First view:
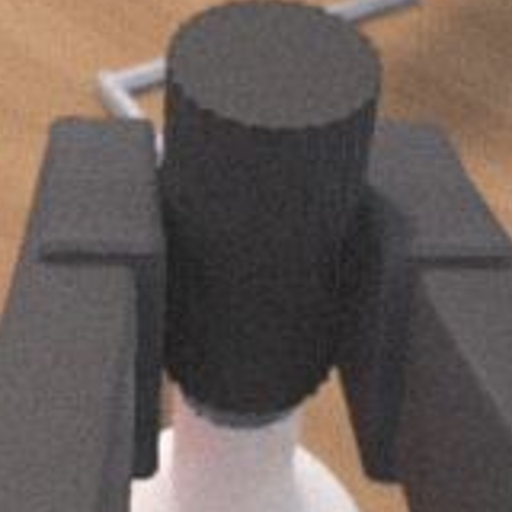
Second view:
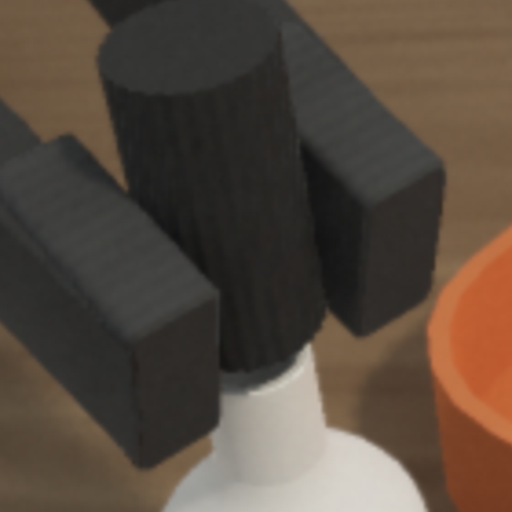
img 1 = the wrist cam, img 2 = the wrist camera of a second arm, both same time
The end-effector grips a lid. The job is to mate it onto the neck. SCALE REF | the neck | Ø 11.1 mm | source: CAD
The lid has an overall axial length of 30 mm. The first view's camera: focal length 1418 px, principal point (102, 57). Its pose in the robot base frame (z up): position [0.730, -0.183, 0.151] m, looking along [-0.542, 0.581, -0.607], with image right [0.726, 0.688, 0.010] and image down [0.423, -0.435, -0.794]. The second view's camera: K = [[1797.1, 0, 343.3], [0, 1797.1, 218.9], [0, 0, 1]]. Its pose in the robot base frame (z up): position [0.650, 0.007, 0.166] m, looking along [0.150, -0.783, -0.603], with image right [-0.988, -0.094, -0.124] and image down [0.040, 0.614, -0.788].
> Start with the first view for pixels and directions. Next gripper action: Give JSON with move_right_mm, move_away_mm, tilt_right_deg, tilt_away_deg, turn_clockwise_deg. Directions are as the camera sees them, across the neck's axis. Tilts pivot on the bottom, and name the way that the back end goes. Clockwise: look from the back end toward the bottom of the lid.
{"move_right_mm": 0.0, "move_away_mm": -0.1, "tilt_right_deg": 0, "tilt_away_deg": 0, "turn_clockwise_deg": 0}

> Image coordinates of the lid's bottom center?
(244, 342)

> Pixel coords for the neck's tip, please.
(240, 378)

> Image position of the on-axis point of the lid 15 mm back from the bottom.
(258, 211)

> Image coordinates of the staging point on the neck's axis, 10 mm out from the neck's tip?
(249, 298)

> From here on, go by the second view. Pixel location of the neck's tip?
(252, 353)

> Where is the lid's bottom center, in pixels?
(244, 317)

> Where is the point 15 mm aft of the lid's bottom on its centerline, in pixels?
(217, 186)

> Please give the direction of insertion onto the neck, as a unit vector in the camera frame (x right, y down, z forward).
[0.12, 0.79, 0.60]

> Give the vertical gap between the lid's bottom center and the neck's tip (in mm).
5

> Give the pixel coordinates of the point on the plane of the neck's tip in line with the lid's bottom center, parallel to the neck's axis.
(252, 354)

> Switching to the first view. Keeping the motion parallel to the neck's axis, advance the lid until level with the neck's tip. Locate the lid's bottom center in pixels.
(240, 378)

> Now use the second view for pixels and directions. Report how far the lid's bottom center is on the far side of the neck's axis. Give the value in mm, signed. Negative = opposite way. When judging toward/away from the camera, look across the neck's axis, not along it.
0
